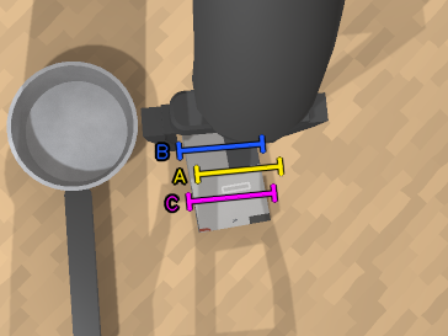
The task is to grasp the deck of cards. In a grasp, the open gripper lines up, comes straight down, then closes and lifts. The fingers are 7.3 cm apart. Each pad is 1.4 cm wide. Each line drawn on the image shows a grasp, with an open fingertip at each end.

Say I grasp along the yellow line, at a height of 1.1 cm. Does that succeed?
No
